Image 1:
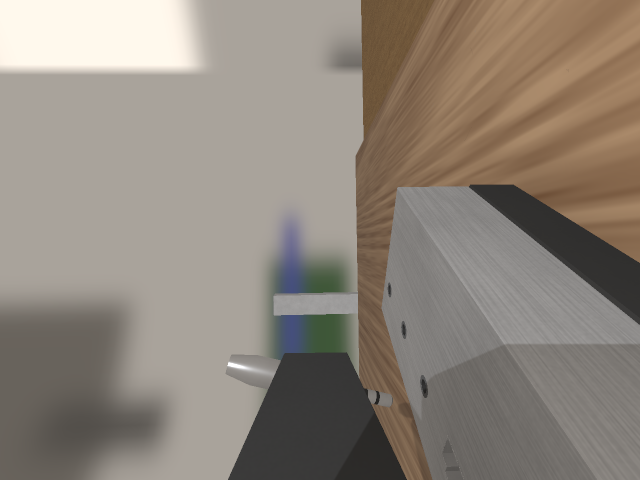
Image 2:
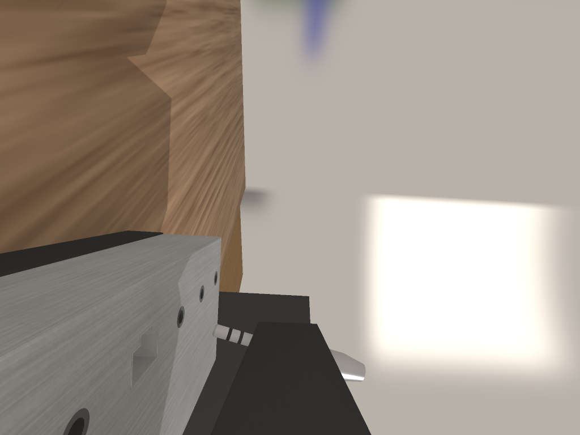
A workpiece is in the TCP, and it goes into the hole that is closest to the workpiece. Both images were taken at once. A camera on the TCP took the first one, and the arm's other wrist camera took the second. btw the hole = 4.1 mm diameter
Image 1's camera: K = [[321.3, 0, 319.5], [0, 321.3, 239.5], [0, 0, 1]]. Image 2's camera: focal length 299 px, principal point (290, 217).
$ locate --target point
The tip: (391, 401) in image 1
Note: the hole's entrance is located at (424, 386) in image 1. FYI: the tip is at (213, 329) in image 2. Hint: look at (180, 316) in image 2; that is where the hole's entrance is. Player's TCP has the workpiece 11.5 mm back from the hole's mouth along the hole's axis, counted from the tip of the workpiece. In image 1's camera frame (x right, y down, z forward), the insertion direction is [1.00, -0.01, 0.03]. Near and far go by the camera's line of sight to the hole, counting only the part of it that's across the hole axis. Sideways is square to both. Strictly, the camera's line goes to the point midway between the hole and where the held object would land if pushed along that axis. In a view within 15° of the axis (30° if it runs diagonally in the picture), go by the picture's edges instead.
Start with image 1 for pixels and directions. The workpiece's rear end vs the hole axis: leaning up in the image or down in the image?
up
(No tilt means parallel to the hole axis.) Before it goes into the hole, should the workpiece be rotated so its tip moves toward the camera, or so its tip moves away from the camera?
It should be rotated so its tip moves toward the camera.
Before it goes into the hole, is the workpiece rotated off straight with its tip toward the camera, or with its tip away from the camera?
It's rotated with its tip away from the camera.
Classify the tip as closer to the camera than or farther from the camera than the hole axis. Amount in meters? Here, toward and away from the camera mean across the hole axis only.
0.004 m closer
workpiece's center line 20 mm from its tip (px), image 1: (324, 386)
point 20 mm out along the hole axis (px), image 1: (359, 388)
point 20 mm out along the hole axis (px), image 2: (245, 320)
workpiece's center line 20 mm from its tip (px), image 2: (278, 348)
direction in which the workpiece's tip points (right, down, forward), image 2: [-0.94, -0.32, -0.11]
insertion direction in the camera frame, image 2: [-1.00, -0.06, -0.02]
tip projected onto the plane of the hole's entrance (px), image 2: (174, 327)
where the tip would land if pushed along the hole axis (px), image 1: (430, 399)
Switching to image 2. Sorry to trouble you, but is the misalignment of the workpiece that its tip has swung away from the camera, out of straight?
No
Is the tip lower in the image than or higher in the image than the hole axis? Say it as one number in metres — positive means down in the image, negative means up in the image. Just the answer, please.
0.003
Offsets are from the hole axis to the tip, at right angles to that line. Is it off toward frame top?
No
